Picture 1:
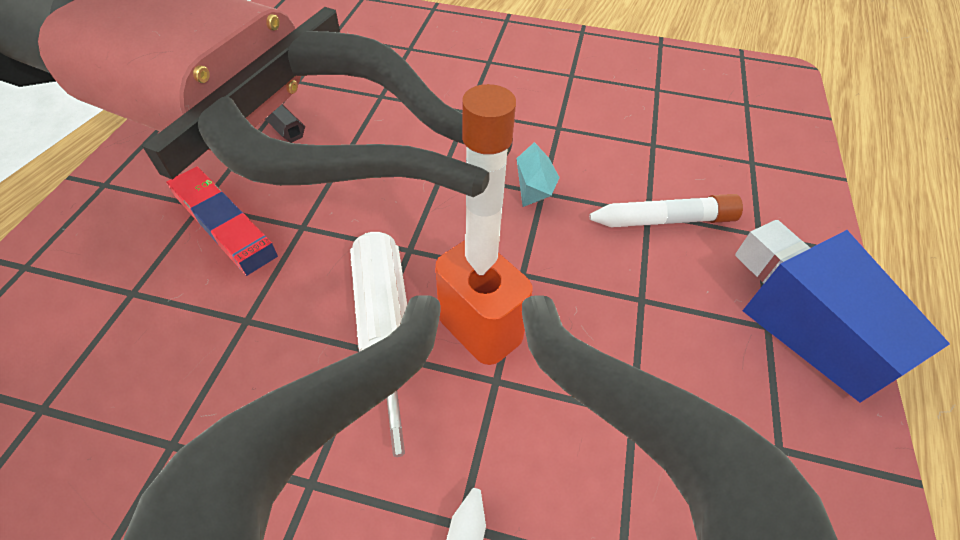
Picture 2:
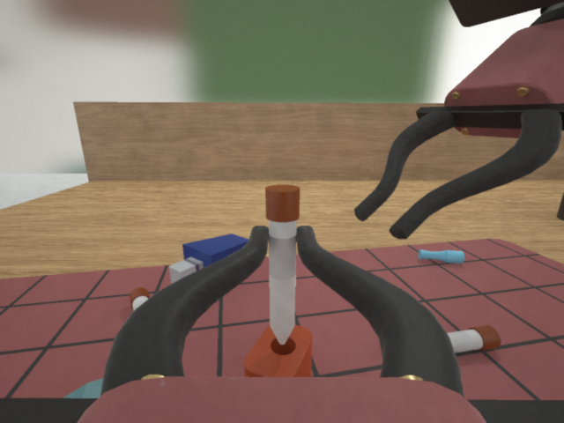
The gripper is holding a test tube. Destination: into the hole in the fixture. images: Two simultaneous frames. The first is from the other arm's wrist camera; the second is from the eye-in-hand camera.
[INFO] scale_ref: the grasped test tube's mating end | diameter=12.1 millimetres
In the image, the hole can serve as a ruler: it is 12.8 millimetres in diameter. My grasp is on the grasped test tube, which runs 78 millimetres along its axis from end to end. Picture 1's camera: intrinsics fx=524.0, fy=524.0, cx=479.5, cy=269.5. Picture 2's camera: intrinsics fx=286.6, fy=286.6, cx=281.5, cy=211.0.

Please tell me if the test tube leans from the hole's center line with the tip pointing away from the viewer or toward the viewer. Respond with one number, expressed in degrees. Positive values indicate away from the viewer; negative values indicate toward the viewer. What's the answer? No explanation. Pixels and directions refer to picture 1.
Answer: 0
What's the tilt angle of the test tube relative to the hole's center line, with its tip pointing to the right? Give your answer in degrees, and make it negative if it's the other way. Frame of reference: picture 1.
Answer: 0
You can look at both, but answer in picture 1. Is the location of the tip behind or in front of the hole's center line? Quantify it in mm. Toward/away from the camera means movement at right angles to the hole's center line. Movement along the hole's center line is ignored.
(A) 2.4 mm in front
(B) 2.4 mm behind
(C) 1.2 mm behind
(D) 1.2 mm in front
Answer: C
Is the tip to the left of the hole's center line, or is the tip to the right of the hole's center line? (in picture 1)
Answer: left
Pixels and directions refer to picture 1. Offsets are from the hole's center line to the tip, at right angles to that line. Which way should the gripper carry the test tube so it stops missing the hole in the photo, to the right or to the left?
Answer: It should carry it to the right.
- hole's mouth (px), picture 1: (484, 279)
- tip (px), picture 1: (480, 272)
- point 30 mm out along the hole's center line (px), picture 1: (487, 229)
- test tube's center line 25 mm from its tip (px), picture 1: (483, 229)
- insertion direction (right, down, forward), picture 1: [-0.03, 0.59, 0.80]
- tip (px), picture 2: (282, 342)
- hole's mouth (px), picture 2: (283, 344)
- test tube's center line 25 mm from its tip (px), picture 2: (282, 298)
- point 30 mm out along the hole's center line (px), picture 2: (283, 293)
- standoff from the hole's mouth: 3.3 mm
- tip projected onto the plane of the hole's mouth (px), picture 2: (282, 347)
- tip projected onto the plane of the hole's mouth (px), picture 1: (480, 277)
